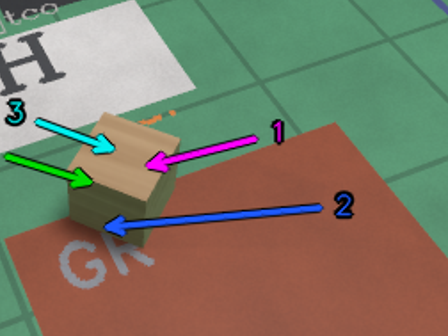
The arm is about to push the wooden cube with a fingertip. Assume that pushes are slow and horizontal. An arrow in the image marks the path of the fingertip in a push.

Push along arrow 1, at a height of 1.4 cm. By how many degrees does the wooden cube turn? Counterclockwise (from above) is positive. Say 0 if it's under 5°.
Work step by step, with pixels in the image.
The push goes from (254, 138) to (150, 165).
In the image, it goes mostly left.
The center of mass is at (123, 180). Projected to the push's height, it's at (123, 173).
The push's line passes through the center of mass.
Pushing left, through the center of mass, slides it with almost no turn.
Answer: 0
